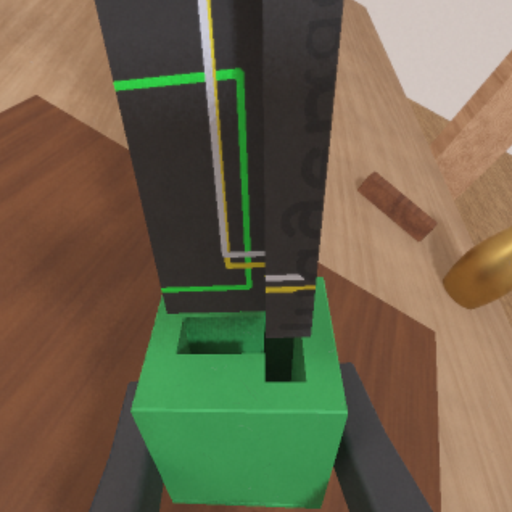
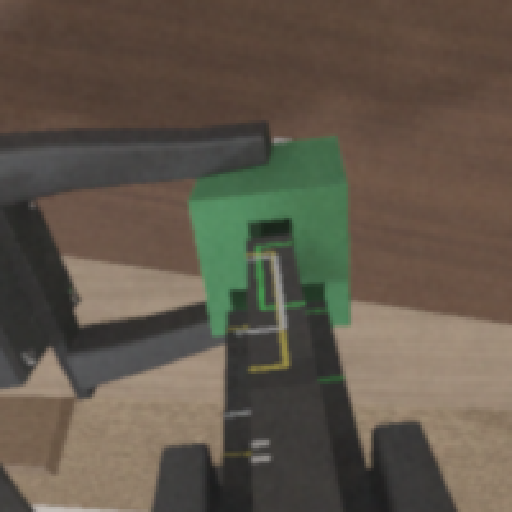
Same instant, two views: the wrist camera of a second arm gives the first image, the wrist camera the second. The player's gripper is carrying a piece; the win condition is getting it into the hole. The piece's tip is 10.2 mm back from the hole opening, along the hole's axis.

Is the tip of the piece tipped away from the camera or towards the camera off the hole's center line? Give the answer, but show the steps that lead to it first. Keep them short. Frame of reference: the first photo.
Tip at (236, 294)
30 mm back along its center line: (223, 106)
If it were straight, that would be at (223, 110)
The difference has a component of 5.0 px away from the camera
At about 2.32 px/mm, that's 5.0 / 2.32 = 2.2 mm
Its rear end leans asin(2.2 / 30) = 4° that way, so its tip points towards the camera
Final answer: towards
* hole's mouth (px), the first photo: (239, 334)
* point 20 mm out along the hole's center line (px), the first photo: (233, 249)
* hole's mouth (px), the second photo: (274, 267)
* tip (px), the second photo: (273, 286)
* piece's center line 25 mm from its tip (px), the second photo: (279, 339)
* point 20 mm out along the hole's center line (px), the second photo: (272, 305)
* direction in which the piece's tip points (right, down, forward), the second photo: [-0.02, -0.61, 0.79]
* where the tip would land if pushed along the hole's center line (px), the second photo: (274, 267)
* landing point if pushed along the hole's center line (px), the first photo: (239, 333)
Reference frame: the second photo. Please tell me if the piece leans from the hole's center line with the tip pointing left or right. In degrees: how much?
4° left
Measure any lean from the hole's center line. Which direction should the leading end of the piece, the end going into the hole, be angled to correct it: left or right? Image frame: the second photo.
right
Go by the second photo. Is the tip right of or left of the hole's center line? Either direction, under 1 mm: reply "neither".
neither
